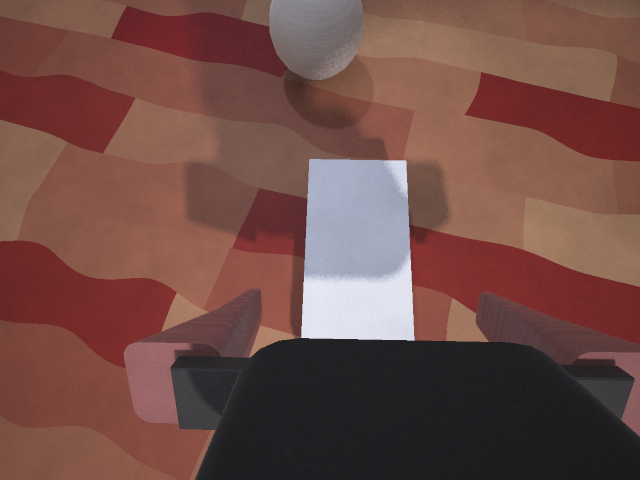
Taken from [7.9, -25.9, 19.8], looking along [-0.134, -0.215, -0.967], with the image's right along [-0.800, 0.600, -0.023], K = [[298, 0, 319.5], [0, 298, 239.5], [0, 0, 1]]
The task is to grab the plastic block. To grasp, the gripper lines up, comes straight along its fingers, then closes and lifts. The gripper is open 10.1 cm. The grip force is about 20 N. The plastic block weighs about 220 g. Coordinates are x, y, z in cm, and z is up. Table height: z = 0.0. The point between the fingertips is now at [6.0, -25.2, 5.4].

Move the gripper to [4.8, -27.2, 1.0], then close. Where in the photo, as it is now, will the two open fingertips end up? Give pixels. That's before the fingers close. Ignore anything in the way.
[274, 269] and [434, 271]

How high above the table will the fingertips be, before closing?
1.0 cm

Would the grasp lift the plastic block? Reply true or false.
true
